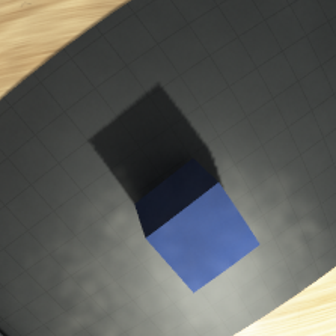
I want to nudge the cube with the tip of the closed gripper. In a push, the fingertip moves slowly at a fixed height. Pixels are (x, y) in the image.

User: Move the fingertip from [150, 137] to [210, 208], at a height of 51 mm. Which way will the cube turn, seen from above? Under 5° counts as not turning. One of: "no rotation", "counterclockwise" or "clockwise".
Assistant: clockwise
